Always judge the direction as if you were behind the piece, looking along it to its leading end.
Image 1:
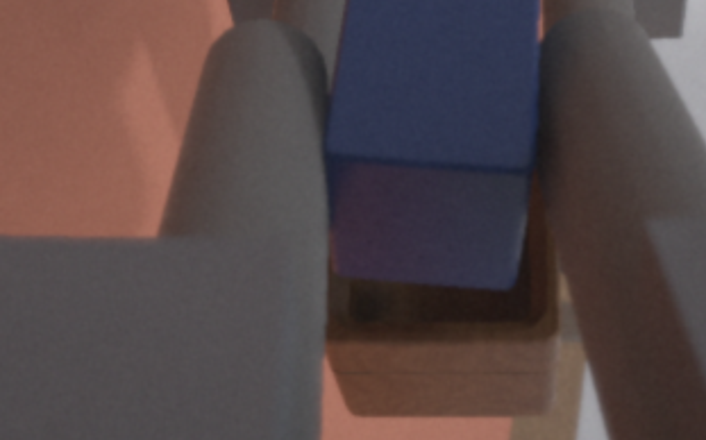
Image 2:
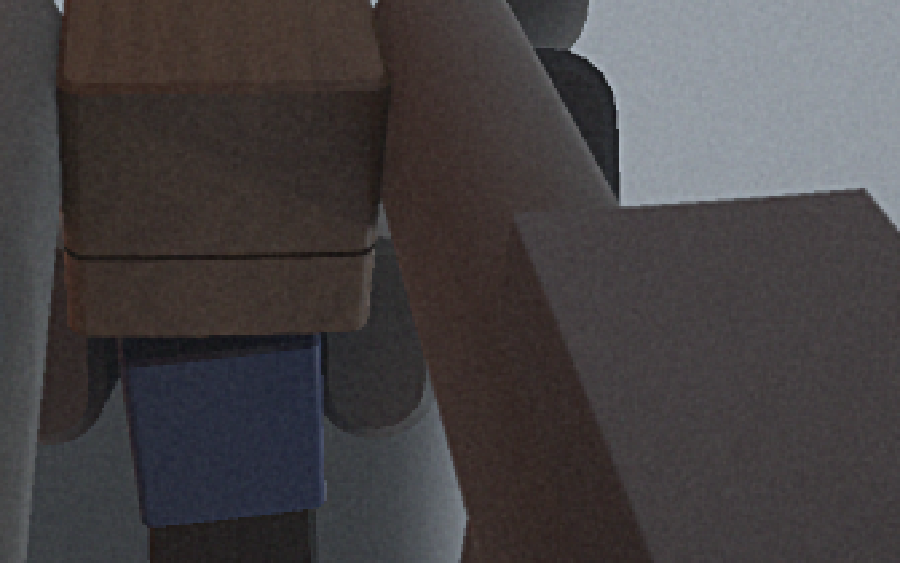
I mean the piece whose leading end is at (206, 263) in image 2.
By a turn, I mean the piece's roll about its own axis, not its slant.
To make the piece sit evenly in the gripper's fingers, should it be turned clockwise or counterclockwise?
counterclockwise
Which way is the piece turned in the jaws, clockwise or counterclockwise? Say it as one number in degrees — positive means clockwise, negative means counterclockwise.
+8
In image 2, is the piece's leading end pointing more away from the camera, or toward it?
toward
